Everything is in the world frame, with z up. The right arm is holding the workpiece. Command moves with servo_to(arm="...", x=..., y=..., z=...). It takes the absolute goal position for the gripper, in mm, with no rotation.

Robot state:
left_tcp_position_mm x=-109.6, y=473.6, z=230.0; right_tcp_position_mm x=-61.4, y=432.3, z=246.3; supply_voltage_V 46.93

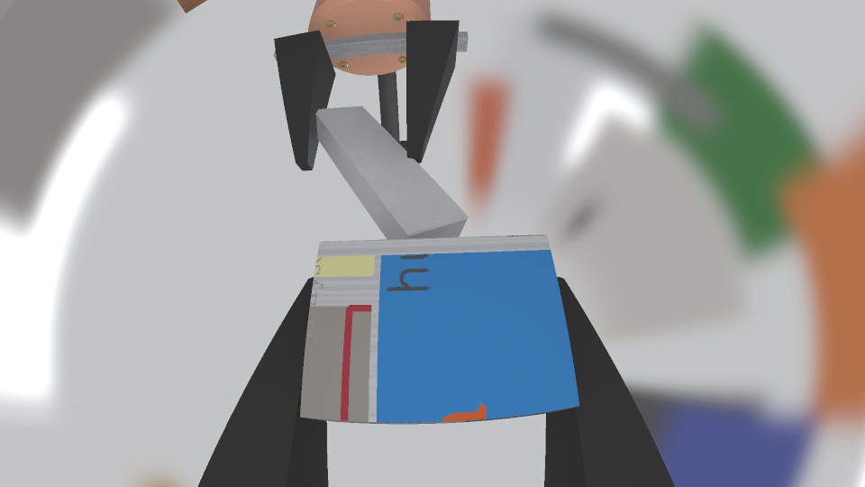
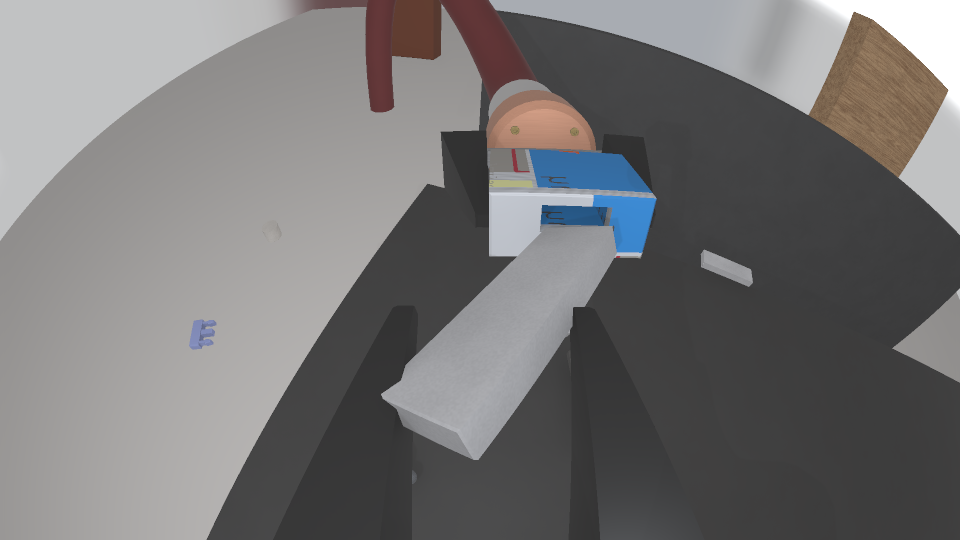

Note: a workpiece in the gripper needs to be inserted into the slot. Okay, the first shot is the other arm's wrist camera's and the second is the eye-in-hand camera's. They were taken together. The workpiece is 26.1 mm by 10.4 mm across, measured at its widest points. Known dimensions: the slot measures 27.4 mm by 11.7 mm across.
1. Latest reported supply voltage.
46.93 V

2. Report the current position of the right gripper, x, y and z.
x=-61.4, y=432.3, z=246.3
